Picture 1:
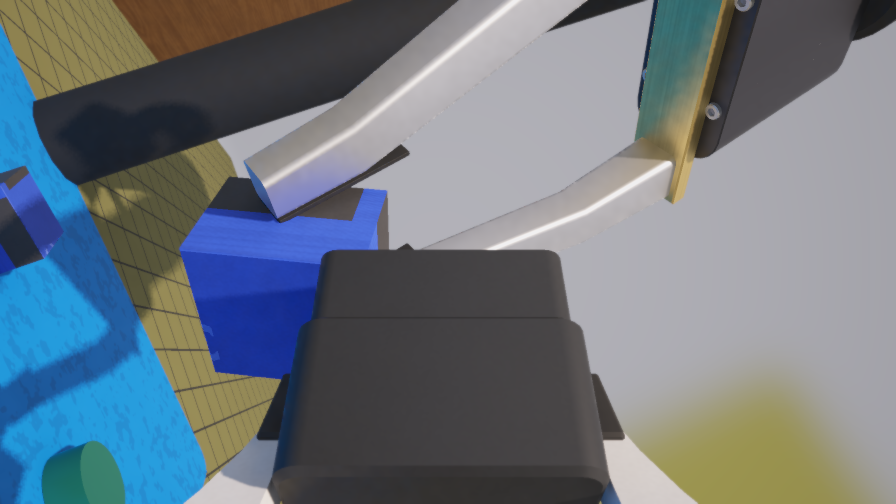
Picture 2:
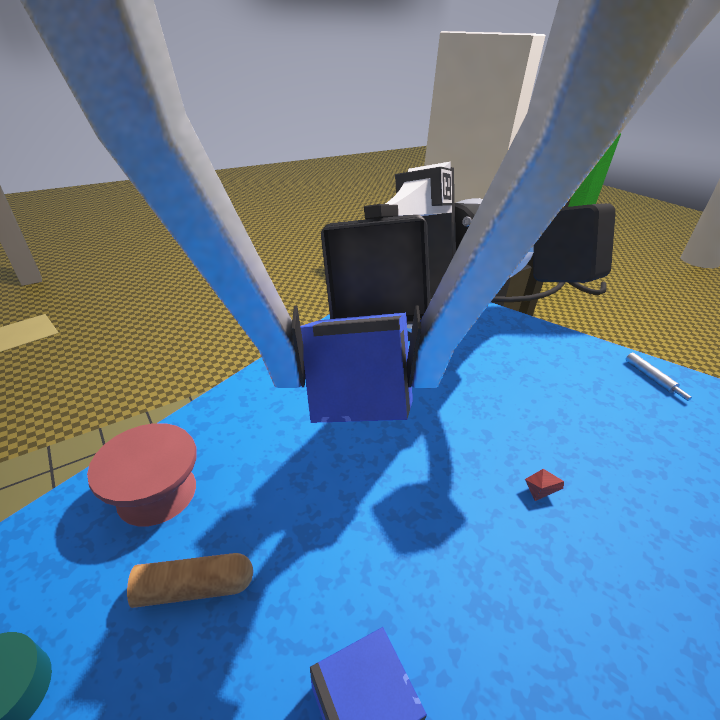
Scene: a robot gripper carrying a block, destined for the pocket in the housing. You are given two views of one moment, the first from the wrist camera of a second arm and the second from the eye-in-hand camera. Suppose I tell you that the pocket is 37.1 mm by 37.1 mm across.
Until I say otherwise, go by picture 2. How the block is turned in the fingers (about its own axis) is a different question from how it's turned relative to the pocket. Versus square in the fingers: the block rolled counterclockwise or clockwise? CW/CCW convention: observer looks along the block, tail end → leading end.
Counterclockwise
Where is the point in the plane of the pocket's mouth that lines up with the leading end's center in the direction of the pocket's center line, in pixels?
(366, 356)
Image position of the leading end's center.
(366, 359)
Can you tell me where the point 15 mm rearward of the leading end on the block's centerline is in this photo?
(358, 367)
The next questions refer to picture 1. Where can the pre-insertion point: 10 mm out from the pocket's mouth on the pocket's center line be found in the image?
(440, 281)
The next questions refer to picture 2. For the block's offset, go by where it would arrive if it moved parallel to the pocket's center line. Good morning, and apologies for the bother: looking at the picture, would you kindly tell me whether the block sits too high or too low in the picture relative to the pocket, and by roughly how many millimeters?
Too low, by 32 mm
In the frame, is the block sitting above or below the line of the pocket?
Below
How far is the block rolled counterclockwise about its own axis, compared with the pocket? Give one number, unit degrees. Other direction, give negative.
1.1
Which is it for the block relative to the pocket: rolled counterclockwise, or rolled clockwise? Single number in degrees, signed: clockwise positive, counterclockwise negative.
-1.1
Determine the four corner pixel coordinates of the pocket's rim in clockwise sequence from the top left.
(323, 230), (423, 220), (428, 320), (334, 327)
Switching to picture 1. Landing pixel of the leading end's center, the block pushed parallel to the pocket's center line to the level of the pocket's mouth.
(277, 343)
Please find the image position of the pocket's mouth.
(440, 321)
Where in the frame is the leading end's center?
(281, 325)
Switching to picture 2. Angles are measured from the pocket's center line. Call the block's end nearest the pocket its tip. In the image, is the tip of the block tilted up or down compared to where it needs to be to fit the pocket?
down
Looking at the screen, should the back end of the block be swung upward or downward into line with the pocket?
downward
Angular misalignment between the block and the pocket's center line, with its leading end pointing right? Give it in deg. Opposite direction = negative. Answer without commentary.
8.7
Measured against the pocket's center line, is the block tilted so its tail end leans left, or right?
Left
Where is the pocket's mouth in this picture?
(377, 276)
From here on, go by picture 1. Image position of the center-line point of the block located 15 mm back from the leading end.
(302, 275)
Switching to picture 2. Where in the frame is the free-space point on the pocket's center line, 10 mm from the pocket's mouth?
(377, 278)
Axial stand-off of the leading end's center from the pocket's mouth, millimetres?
4 mm
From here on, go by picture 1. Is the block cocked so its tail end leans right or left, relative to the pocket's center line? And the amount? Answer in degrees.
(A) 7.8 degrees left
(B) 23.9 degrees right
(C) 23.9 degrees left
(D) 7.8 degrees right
D
